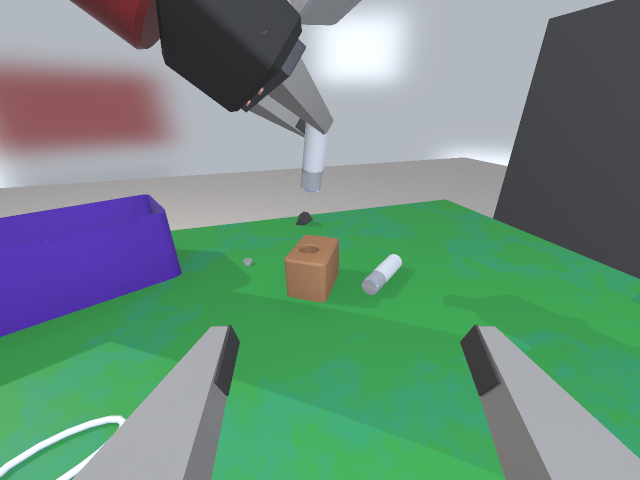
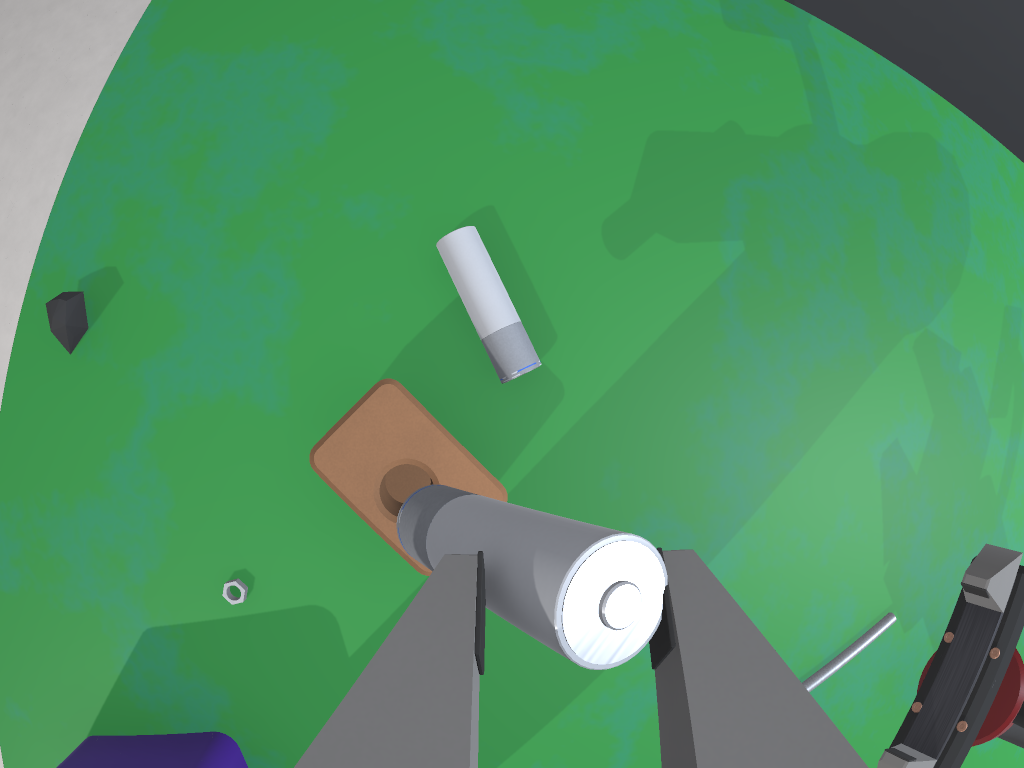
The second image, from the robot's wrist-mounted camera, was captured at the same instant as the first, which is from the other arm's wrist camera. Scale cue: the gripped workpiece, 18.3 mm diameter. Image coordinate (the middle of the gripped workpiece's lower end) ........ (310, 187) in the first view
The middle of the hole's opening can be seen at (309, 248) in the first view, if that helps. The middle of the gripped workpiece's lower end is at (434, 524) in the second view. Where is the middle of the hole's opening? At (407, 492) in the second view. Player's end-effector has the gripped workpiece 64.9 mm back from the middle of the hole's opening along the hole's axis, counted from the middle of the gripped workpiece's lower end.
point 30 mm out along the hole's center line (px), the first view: (308, 221)
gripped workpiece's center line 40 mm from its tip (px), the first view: (315, 144)
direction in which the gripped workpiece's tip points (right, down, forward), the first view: [-0.13, 0.74, 0.66]
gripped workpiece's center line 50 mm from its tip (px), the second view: (553, 577)
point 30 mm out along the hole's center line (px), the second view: (405, 503)
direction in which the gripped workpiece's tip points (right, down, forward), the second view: [-0.47, 0.06, 0.88]
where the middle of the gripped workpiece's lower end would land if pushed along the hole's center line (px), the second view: (427, 493)
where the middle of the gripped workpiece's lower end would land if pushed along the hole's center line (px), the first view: (312, 251)

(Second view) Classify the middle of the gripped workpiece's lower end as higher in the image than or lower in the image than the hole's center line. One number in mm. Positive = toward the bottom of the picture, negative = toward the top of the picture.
0.3

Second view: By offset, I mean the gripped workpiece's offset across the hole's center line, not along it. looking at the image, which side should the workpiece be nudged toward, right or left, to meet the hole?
left

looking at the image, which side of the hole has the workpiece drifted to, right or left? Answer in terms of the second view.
right

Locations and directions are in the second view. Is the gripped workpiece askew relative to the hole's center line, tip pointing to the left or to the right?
left
